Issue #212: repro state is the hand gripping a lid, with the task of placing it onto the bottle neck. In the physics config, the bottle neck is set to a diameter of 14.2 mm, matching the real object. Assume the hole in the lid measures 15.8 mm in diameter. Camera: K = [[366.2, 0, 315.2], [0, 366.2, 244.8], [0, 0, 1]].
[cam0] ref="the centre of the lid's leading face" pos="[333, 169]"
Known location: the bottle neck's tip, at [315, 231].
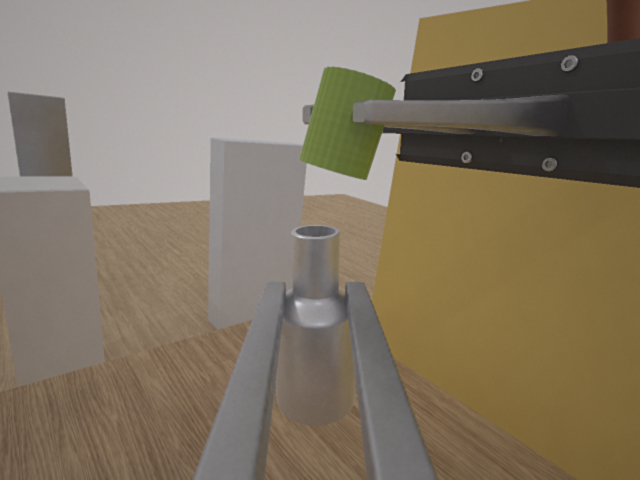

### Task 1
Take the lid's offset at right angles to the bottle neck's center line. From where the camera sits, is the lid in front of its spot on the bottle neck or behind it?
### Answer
behind
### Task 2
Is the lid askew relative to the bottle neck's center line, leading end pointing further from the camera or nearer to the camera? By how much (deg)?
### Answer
3.2° nearer
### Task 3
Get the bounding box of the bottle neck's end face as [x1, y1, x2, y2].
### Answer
[291, 224, 340, 238]
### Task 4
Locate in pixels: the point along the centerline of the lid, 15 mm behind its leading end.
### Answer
[349, 116]
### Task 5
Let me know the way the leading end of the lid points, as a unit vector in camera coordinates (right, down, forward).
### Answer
[-0.28, 0.93, 0.26]
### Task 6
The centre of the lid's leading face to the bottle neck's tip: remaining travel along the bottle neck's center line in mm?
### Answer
17 mm
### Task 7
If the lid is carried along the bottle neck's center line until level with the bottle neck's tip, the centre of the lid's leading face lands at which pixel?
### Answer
[332, 228]
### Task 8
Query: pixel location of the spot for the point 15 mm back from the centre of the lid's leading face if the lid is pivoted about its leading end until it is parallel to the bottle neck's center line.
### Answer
[333, 113]
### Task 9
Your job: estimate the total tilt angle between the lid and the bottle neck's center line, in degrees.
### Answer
16.5
